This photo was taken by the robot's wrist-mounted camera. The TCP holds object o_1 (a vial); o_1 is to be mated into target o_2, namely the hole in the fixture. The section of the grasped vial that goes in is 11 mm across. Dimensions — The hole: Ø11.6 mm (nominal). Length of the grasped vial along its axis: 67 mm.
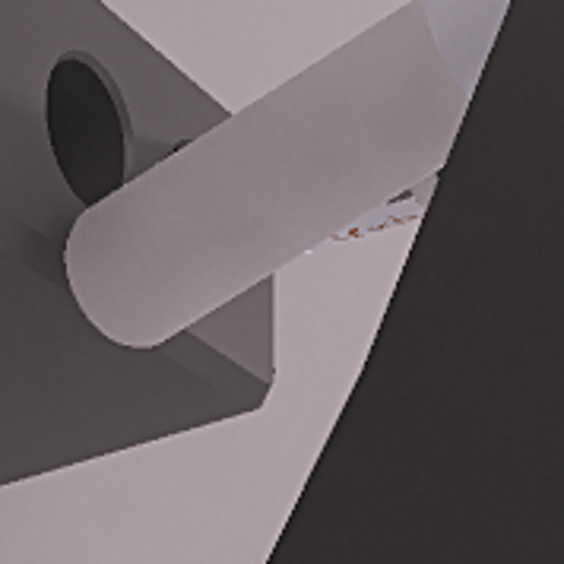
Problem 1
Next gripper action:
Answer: Swing the vial's back end 14° down in the image and 5° away from the camera, pivoting on its tip. Move the vial 11.1 mm up in the image and 4.9 mm away from the camera. Then push it straight in.
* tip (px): (114, 281)
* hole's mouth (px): (91, 130)
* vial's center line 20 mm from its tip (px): (330, 144)
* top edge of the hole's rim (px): (74, 57)
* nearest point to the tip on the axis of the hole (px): (110, 124)
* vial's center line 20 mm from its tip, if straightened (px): (365, 203)
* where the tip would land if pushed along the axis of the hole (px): (95, 287)
